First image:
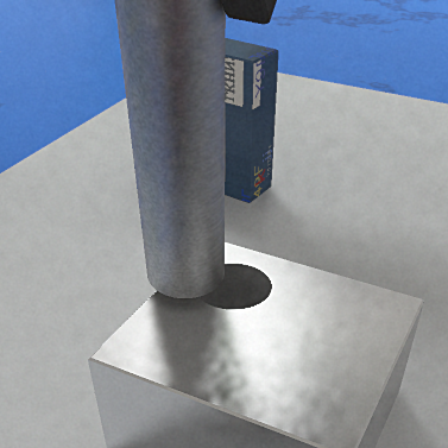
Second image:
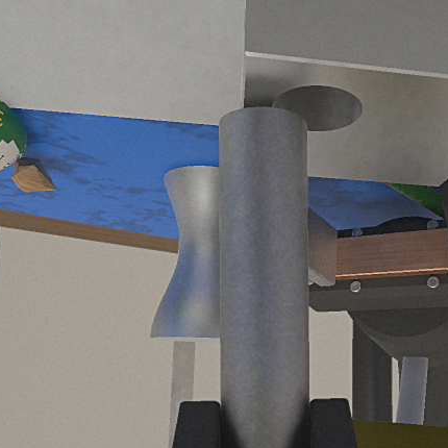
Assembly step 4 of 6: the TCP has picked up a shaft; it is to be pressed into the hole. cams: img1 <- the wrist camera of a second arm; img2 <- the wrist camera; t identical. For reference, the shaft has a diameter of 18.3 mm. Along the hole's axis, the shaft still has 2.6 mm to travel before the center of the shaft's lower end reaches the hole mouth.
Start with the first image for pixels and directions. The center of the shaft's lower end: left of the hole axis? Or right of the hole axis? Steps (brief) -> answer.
Tip at x=186, y=272, hole at x=233, y=285
Gap along the axis ≈ 2.6 mm
Pushed straight in, it lands at x=186, y=281
Its miss has a component of 46.6 px left
Scale that way ≈ 4.18 px/mm
Offset = 46.6 / 4.18 = 11.1 mm
So: left
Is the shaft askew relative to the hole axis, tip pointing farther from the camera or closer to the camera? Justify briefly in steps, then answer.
If it were straight, the shaft would be seen about 55° from end-on
It's seen about 50° from end-on
Its back end leans 55 - 50 = 5° closer to the camera, so its tip points farther from the camera
So: farther
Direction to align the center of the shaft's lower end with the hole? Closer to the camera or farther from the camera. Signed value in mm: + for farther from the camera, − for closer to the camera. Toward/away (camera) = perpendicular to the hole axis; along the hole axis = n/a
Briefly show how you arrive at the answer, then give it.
The first image: tip at x=186, y=272, hole at x=233, y=285
The second image: tip at x=263, y=125, hole at x=317, y=110
Let g be the gap along the axis, d the offset away from the first image's camera, and s the offset to the right in the first image
s ≈ -11.2 mm
In the first image it looks 3.0 mm out along the axis: 0.8 g + 0.59 d + 0.03 s = 3.0
In the second image it looks 3.1 mm out along the axis: 0.88 g - 0.44 d - 0.16 s = 3.1
Solving: g = 2.6 mm, d = 2.2 mm
So: -2.2
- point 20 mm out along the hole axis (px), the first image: x=233, y=210
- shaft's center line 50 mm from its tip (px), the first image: x=173, y=53
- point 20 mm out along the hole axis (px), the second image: x=315, y=205
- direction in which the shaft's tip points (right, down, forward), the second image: [-0.01, -1.00, 0.02]
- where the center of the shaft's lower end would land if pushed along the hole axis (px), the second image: x=263, y=114
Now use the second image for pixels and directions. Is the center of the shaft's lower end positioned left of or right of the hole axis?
left
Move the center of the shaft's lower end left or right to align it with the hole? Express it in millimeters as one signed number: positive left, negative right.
-11.1
